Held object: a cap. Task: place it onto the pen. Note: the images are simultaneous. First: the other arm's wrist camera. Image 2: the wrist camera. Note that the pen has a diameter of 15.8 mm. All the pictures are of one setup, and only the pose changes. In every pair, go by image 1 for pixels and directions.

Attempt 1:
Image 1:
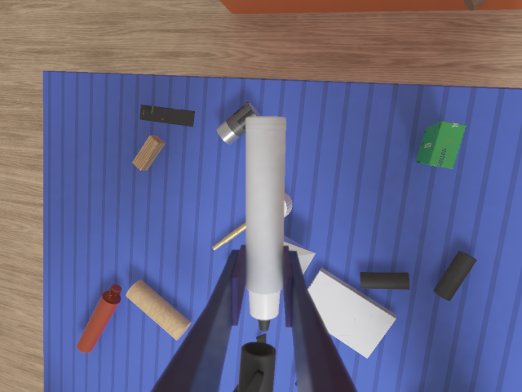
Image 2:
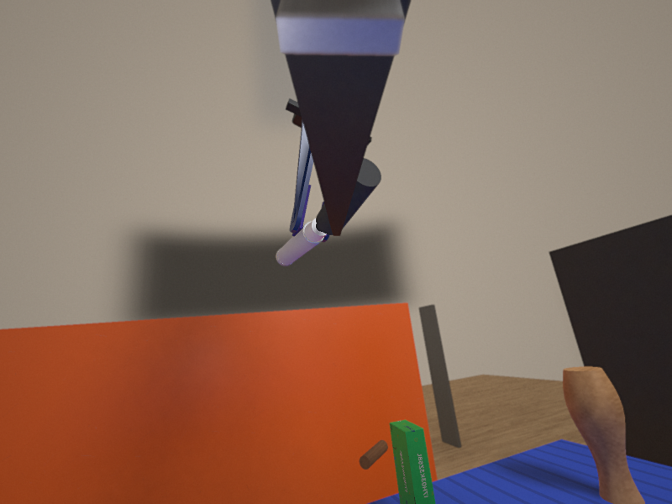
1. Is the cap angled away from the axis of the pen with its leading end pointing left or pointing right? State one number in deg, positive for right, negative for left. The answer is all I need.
4.3
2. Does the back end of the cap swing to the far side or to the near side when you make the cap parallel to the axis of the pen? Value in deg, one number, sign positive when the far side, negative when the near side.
10.4

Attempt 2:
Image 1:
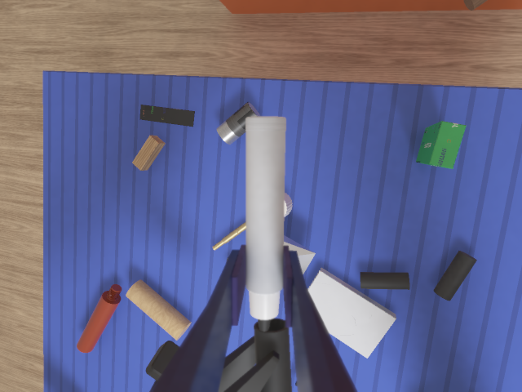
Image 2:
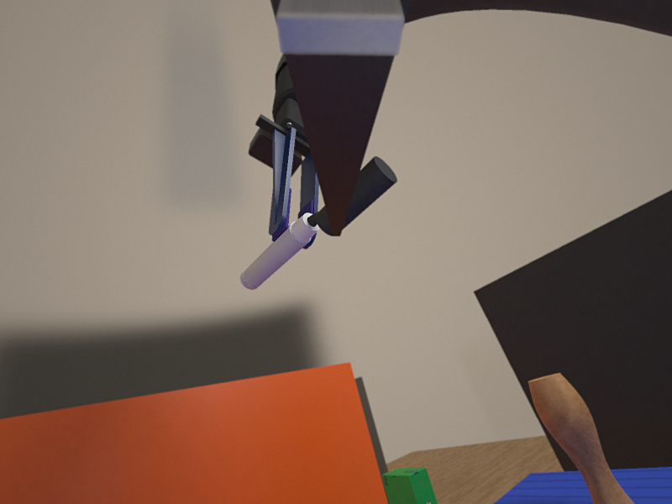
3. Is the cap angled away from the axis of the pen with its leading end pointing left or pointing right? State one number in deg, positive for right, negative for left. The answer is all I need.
-3.4
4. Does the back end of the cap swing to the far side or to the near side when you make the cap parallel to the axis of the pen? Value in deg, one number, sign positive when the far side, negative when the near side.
7.3

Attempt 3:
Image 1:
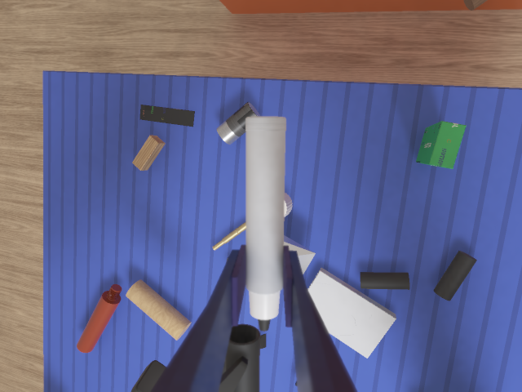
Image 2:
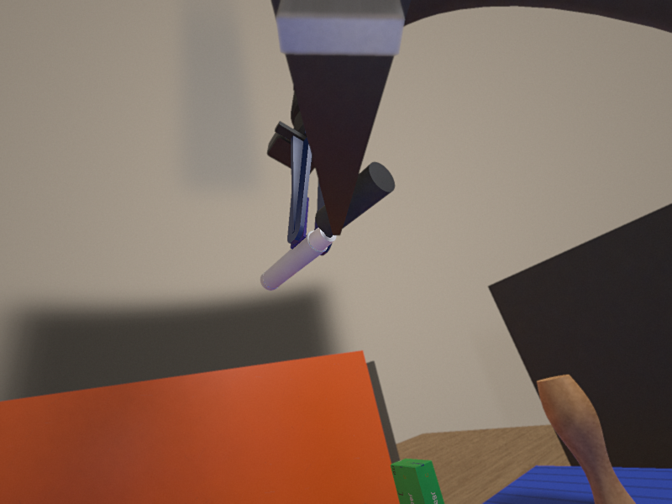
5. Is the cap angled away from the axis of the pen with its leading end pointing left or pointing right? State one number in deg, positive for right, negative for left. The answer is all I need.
0.1
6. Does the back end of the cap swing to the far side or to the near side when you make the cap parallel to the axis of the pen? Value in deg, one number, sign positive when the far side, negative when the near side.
-2.3

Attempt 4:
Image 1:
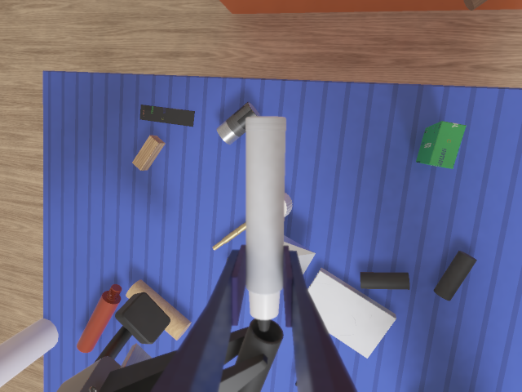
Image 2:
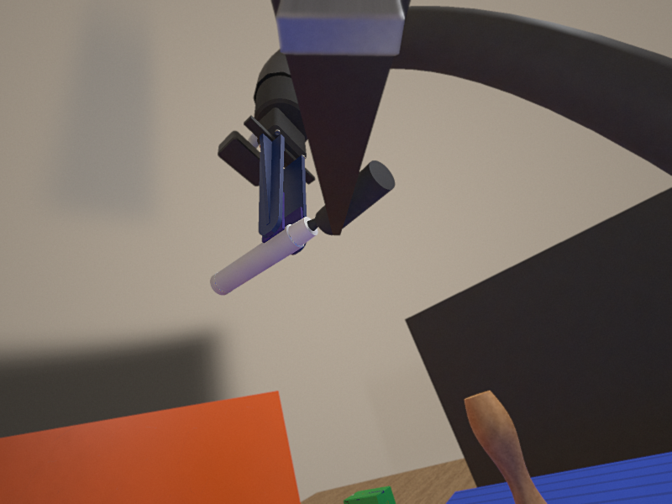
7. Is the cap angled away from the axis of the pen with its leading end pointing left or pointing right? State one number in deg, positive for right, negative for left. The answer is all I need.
16.9
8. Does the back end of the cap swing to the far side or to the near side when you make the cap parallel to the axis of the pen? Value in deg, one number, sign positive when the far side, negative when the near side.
-11.2

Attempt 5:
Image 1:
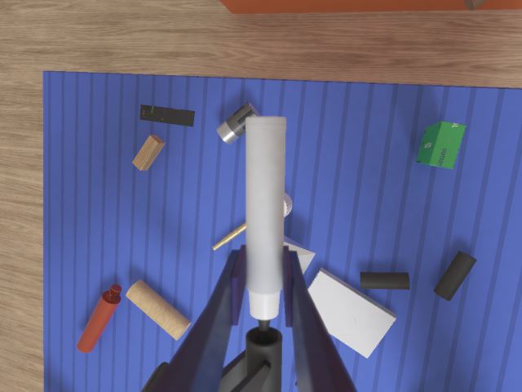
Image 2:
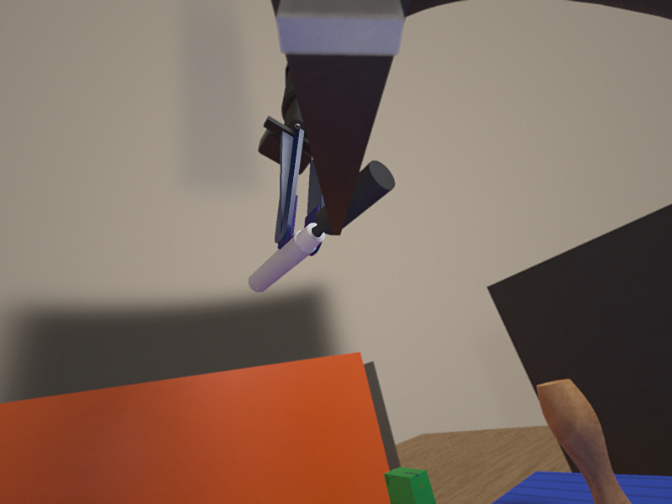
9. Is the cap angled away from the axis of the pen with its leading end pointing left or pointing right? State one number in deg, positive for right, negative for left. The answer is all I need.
0.0
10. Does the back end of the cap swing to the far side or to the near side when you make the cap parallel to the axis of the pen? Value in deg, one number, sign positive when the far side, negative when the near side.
0.0

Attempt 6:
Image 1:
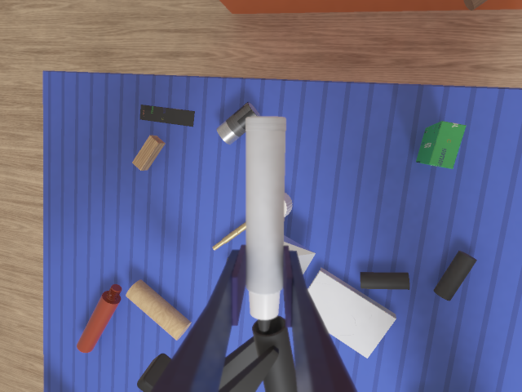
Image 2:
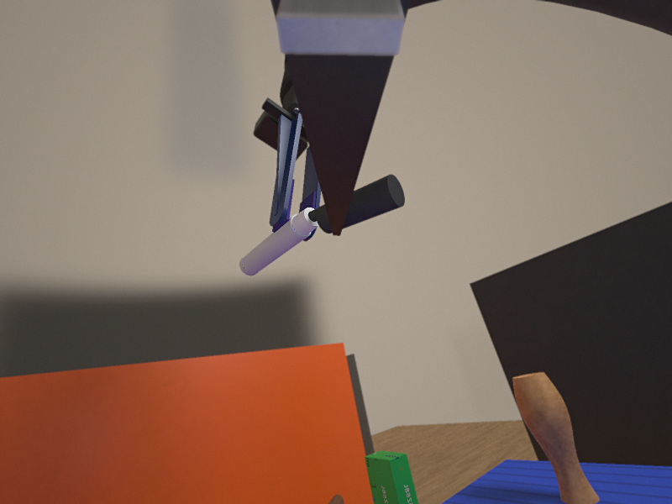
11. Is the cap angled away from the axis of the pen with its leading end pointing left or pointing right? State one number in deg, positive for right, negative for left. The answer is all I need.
-10.5
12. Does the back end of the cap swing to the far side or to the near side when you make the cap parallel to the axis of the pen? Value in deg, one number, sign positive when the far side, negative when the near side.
-4.1
